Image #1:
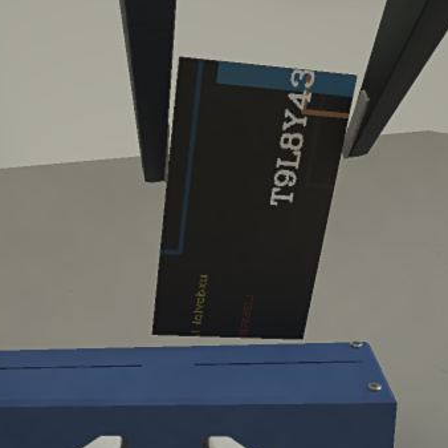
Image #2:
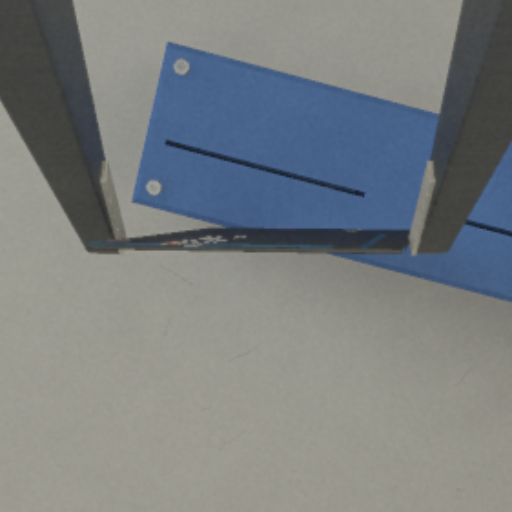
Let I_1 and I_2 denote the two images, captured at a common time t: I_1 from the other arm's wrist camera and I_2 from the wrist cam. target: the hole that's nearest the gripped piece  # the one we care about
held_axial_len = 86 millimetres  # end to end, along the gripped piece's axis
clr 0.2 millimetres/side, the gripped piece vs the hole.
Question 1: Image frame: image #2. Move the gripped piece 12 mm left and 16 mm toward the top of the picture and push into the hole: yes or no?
No. Swing the gripped piece's back end 9° right and 2° toward the bottom of the picture, pivoting on its leading end. Twist it 15° clockwise, as seen from its back end. Then make that move, and guide it straight in.
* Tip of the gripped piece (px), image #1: [228, 337]
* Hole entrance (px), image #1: [276, 363]
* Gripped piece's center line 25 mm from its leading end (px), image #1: [239, 268]
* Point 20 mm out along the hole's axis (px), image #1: [276, 305]
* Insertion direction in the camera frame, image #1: [0.08, 0.91, 0.40]
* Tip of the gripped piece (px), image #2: [311, 230]
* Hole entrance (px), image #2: [265, 168]
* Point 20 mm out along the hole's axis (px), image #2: [262, 169]
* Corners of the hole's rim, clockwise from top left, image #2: [169, 140], [361, 191], [360, 196], [168, 145]
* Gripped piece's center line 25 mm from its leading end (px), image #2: [296, 234]
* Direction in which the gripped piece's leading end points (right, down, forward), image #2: [0.19, -0.15, 0.97]
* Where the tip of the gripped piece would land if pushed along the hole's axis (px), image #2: [310, 229]
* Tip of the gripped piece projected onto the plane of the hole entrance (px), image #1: [229, 349]

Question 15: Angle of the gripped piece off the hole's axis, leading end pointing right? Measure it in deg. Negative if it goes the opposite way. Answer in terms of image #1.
-10

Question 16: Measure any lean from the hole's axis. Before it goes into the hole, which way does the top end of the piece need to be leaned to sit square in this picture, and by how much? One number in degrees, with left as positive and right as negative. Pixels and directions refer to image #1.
10°
